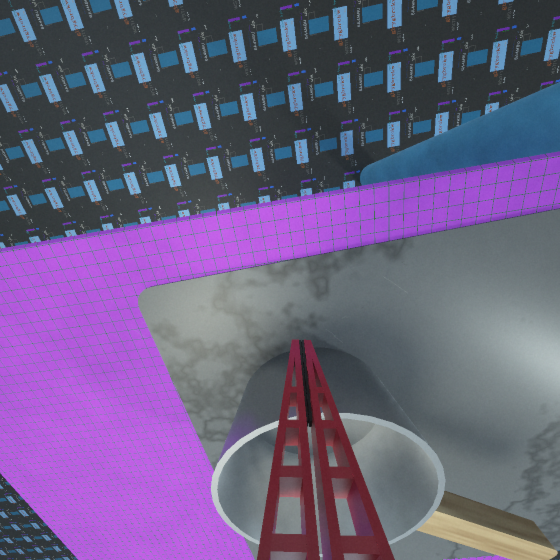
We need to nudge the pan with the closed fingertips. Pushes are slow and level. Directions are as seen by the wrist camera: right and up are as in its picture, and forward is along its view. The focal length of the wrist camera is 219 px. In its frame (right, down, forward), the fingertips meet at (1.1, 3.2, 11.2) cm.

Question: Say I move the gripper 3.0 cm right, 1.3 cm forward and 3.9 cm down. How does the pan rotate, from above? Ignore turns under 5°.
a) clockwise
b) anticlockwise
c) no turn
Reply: a

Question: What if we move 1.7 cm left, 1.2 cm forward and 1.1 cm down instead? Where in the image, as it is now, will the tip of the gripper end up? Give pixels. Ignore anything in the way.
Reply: (268, 355)

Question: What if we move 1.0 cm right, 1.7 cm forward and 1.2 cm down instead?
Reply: (315, 355)

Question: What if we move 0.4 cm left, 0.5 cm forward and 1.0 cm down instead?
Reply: (292, 359)

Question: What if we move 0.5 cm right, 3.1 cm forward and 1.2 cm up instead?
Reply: (303, 310)
